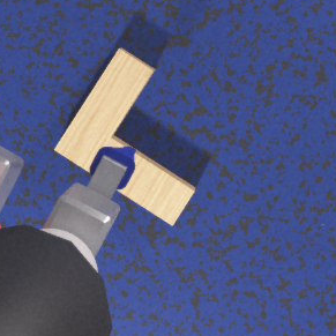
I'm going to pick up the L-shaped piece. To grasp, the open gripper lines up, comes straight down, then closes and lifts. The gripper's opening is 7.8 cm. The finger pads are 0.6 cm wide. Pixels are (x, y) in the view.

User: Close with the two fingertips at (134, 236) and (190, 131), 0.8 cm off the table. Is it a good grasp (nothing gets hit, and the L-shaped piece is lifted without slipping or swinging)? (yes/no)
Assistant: yes
